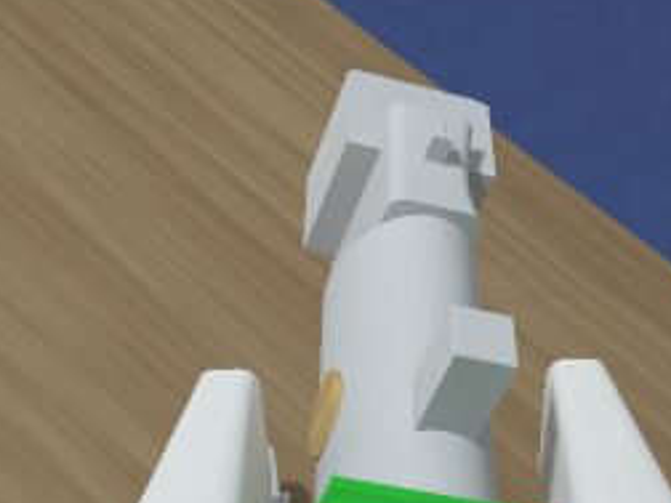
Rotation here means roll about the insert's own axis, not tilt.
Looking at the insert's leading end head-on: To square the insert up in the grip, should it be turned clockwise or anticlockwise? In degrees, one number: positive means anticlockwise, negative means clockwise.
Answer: -19

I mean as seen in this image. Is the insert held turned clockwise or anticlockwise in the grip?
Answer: clockwise

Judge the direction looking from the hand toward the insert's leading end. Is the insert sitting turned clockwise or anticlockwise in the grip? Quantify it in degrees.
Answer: 19 degrees clockwise

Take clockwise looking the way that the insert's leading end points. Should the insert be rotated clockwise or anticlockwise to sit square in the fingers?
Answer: anticlockwise
